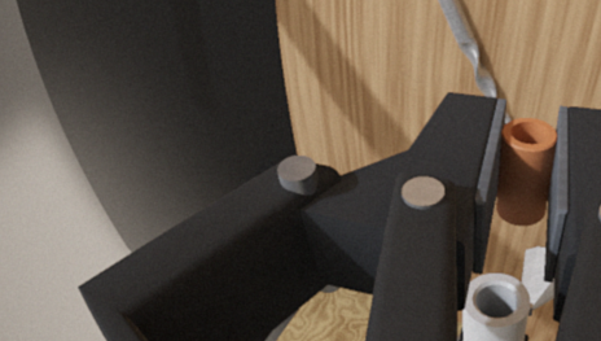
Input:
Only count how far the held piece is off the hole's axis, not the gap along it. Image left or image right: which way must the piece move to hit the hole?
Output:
Image left
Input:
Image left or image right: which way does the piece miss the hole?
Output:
Image right
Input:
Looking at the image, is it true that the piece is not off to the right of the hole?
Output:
No
